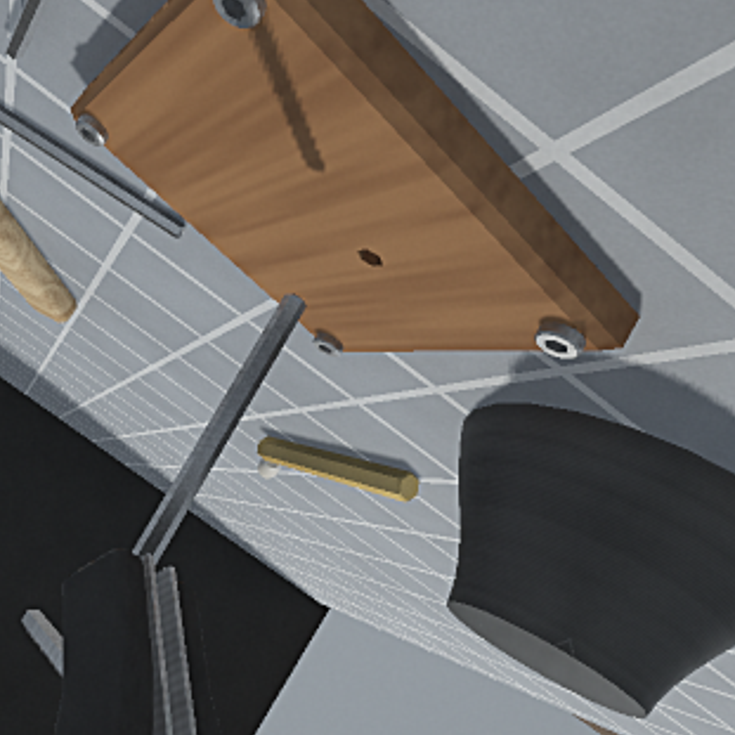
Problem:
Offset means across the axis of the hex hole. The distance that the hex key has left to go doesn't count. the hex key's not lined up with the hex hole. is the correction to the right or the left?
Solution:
to the right

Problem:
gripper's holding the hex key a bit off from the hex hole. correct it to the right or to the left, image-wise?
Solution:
to the right

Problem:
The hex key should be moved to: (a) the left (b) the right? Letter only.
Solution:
b

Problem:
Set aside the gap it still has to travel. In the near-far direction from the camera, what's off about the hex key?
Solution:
It's too near the camera.

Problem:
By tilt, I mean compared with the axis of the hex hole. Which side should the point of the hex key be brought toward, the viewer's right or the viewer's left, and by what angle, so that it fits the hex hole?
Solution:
The viewer's right, 3°

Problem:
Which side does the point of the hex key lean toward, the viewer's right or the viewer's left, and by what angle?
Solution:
The viewer's left, 3°
